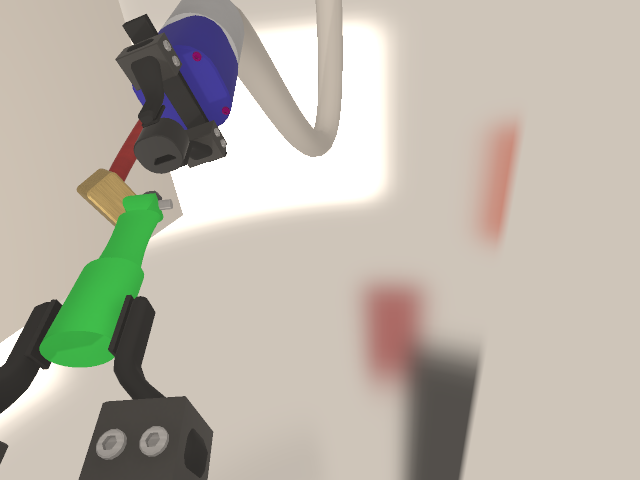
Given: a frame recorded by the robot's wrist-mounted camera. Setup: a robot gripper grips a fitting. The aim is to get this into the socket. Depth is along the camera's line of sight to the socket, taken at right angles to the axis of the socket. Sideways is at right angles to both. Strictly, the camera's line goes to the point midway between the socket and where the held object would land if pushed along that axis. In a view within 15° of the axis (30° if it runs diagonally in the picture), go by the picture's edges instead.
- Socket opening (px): (163, 159)
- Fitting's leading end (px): (151, 192)
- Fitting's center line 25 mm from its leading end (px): (136, 223)
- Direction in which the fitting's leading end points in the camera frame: [-0.14, -0.58, 0.80]
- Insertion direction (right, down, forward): [-0.08, -0.70, 0.71]
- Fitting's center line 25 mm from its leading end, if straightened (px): (135, 231)
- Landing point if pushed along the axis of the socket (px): (163, 159)

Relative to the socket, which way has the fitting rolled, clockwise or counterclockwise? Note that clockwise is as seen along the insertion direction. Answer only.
Clockwise

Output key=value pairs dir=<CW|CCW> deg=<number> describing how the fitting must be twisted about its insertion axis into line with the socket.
dir=CCW deg=16

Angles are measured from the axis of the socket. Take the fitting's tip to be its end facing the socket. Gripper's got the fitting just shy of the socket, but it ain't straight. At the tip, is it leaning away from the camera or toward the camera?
Away

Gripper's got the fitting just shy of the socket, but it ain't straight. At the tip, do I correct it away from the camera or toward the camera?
Toward
